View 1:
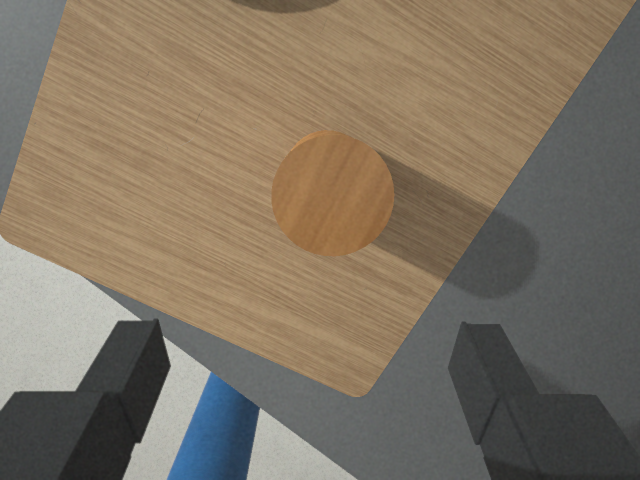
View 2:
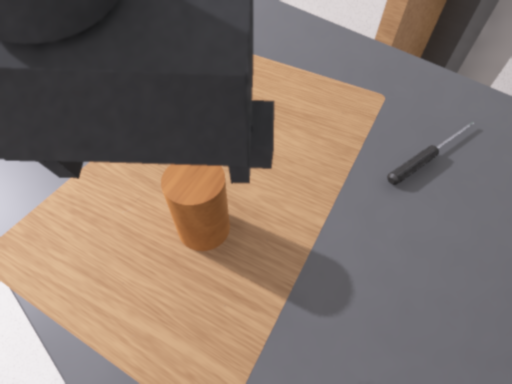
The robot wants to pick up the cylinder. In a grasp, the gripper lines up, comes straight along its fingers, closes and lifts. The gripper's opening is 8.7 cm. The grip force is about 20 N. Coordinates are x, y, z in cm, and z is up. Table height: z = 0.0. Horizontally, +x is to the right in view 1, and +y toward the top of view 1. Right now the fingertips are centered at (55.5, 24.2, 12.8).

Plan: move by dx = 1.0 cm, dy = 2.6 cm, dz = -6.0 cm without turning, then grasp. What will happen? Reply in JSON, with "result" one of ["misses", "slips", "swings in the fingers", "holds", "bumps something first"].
{"result": "holds"}

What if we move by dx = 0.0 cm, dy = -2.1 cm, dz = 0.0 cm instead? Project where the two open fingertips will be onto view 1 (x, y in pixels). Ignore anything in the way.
(173, 402) and (447, 403)

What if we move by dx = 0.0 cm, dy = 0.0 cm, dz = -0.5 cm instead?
(171, 333) and (448, 335)

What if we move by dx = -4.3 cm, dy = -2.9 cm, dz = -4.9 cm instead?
(115, 339) and (312, 341)
